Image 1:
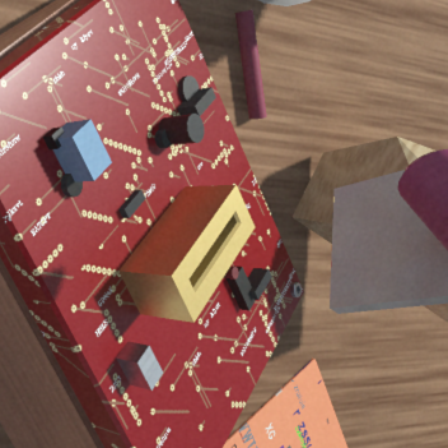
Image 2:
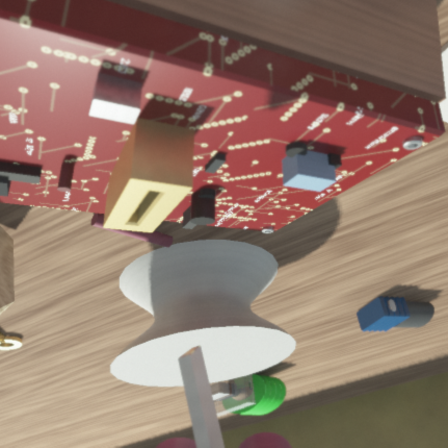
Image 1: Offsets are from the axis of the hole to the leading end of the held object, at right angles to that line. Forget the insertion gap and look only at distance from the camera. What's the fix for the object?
Move it away from the camera.
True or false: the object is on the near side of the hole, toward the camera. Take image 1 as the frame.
True
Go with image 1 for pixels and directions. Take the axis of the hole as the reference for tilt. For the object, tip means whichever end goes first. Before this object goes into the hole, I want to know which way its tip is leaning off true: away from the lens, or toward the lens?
Away from the lens
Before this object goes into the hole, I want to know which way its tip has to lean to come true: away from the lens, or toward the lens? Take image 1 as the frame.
Toward the lens
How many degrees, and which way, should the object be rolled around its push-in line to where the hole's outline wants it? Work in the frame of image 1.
24° clockwise.
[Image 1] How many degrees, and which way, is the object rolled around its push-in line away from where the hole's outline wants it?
24° counterclockwise.
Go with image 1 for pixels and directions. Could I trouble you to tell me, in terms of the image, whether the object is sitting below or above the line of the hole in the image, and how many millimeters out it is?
Above, 1.4 mm
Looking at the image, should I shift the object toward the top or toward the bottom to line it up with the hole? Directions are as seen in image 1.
Shift it toward the bottom of the image.
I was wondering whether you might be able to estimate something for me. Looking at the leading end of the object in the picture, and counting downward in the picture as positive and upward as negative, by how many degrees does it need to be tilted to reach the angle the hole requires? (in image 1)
-12°
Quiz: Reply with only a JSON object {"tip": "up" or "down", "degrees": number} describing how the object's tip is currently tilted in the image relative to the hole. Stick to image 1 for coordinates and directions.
{"tip": "down", "degrees": 12}
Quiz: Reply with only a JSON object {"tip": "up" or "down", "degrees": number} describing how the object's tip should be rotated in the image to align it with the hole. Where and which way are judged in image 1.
{"tip": "up", "degrees": 12}
